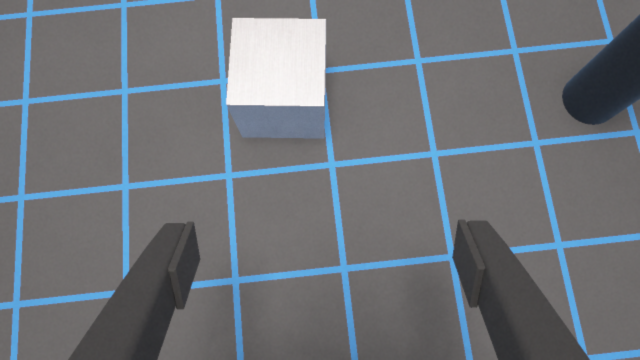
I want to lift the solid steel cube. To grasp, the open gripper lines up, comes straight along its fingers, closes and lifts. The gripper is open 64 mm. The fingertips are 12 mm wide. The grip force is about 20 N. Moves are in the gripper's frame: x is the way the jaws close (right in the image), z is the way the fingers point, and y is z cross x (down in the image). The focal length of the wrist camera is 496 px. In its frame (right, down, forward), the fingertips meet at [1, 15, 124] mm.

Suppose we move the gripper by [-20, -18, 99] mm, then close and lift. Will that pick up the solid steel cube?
Yes.

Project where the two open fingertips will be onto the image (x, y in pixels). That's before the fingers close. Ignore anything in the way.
[194, 54] and [353, 52]

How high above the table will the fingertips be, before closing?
22 mm

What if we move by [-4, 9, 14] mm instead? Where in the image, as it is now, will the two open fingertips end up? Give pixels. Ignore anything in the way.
[200, 236] and [426, 234]

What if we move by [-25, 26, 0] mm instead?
[118, 314] and [350, 313]

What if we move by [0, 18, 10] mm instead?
[214, 269] and [438, 267]
